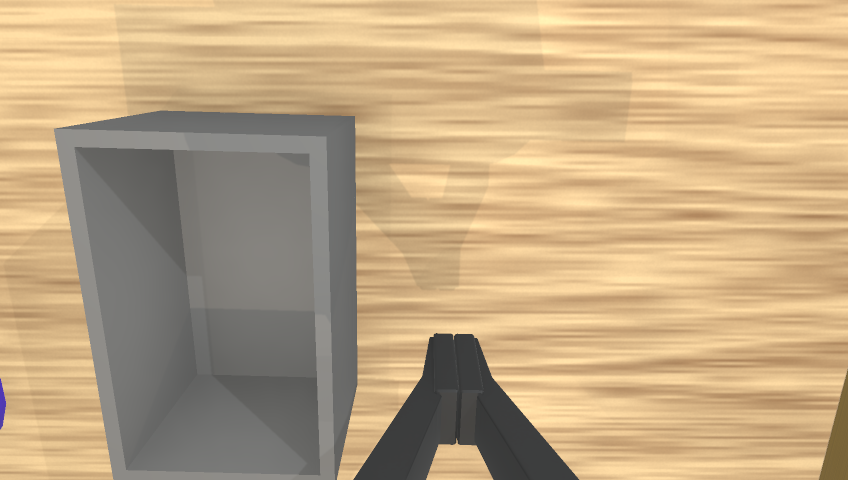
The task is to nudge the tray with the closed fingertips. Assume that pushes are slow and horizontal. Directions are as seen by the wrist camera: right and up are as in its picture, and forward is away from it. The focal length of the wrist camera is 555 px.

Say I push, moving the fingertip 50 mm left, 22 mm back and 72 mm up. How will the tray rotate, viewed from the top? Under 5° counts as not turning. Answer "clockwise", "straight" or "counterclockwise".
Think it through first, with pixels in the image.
The push goes from (452, 356) to (266, 97).
In the image, it goes mostly up.
The center of mass is at (247, 281). Projected to the push's height, it's at (237, 292).
The push's line passes right of the center of mass.
Pushing up, right of the center of mass, turns it counterclockwise.
Answer: counterclockwise
